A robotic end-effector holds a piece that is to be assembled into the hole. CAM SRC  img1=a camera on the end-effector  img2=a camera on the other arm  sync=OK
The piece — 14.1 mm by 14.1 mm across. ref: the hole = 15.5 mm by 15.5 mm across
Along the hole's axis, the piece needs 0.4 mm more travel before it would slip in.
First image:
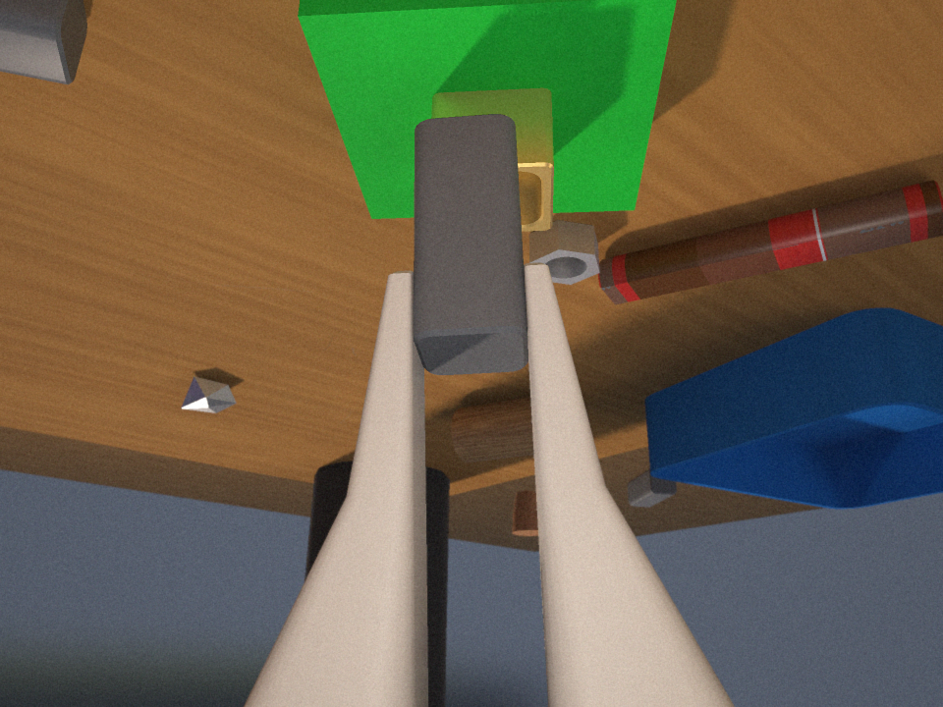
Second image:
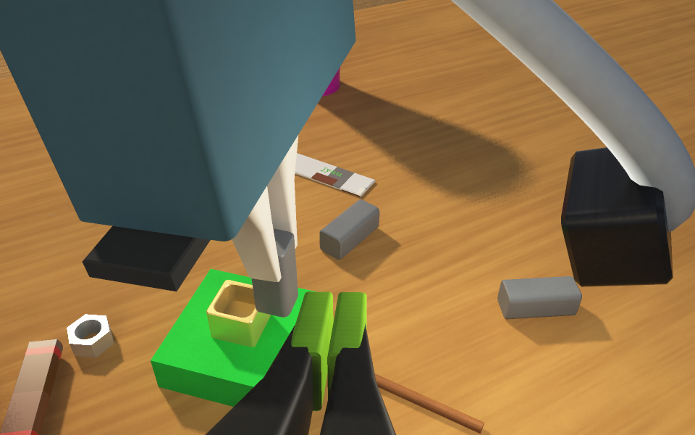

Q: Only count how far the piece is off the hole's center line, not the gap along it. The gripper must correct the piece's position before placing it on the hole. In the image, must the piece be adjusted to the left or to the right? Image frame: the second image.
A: To the left
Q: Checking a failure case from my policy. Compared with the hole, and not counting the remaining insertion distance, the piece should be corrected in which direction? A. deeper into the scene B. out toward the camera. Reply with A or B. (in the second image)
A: A
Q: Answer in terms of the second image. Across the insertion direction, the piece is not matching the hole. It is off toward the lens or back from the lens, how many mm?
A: Toward the lens, 4.3 mm.
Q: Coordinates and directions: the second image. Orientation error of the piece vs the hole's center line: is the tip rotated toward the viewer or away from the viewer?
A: Away
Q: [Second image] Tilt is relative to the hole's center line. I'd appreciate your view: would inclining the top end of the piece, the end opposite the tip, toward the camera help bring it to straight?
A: No
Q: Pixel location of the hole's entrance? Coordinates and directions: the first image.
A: (494, 202)
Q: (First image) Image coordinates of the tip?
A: (467, 145)
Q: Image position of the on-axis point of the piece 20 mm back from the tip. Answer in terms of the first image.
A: (470, 266)
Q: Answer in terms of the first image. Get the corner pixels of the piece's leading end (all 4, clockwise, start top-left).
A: (416, 119), (510, 112), (513, 169), (428, 175)
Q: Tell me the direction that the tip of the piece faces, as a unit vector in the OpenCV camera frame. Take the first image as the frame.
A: [-0.02, -0.92, 0.40]
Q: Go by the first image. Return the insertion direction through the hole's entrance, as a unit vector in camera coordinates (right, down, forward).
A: [0.01, -0.92, 0.39]
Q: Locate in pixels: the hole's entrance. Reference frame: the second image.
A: (238, 300)
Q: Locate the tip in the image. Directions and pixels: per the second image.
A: (277, 302)
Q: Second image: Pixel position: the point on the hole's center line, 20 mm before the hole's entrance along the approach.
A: (232, 263)
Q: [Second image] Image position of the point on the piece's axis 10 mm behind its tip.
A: (275, 284)
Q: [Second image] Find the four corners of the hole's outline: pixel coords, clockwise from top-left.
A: (228, 282), (263, 290), (248, 318), (211, 310)
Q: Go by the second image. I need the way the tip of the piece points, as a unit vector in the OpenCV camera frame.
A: [-0.01, 0.75, 0.66]
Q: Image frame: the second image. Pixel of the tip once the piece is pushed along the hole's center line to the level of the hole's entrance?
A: (277, 302)
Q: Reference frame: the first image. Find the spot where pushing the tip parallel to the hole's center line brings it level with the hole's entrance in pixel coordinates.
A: (467, 143)
